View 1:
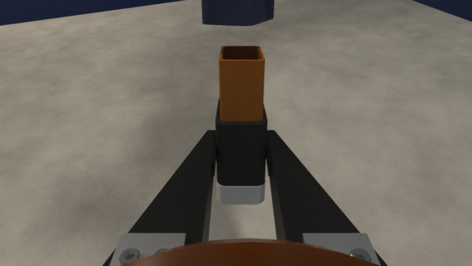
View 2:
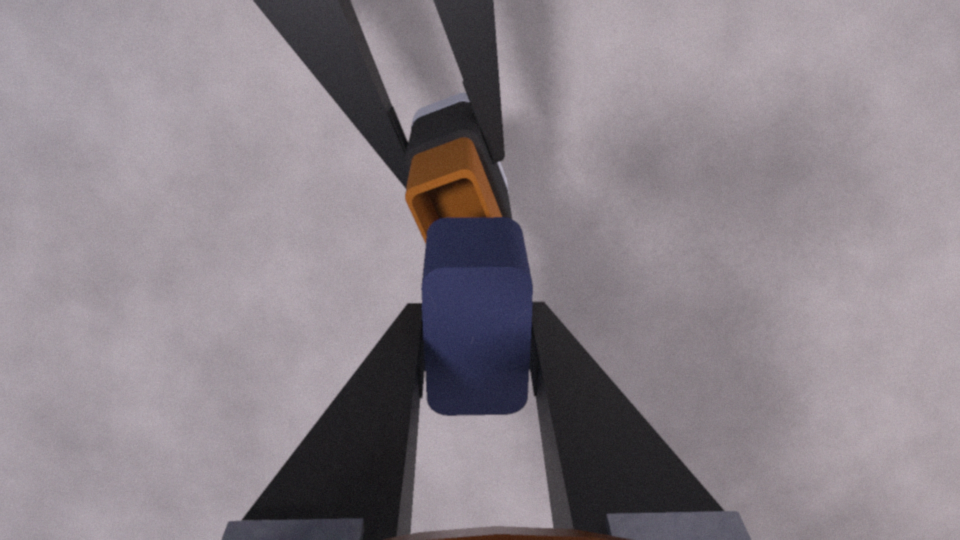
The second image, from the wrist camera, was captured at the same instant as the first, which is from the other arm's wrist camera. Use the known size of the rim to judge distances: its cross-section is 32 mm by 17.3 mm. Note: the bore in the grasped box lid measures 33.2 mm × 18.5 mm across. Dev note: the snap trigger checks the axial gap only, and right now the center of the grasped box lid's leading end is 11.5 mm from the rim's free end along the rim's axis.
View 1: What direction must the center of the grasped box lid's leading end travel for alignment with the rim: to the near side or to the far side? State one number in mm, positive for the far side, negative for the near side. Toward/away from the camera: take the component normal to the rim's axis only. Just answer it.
-8
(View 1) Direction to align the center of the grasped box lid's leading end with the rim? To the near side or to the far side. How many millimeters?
near side, 8 mm
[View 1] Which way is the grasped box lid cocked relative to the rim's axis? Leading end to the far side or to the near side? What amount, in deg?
0 deg
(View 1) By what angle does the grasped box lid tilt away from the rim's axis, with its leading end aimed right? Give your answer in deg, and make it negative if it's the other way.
0
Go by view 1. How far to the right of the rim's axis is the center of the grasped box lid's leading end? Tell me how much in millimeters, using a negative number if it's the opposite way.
0
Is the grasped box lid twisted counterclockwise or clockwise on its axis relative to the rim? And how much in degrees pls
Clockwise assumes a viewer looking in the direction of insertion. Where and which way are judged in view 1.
clockwise, 20 deg
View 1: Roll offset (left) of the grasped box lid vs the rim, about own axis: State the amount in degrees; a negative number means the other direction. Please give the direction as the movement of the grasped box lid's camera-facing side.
20
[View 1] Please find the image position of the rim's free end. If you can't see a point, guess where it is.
(241, 52)
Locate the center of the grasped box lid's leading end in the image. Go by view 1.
(240, 20)
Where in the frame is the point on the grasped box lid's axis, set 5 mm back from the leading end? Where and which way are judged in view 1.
(240, 8)
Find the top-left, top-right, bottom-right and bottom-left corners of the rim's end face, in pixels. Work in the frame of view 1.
(221, 45), (259, 45), (265, 60), (218, 60)
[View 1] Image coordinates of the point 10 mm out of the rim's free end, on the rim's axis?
(241, 26)
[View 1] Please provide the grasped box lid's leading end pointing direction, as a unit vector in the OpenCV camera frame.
[0.00, 0.91, 0.41]
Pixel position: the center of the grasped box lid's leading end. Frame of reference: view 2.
(475, 288)
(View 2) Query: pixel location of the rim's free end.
(461, 237)
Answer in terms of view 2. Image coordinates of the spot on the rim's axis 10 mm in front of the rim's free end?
(461, 256)
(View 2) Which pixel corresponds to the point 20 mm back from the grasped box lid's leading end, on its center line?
(477, 337)
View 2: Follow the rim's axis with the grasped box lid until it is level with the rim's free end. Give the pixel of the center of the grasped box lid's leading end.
(474, 264)
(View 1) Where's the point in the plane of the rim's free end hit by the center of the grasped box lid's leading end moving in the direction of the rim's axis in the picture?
(240, 48)
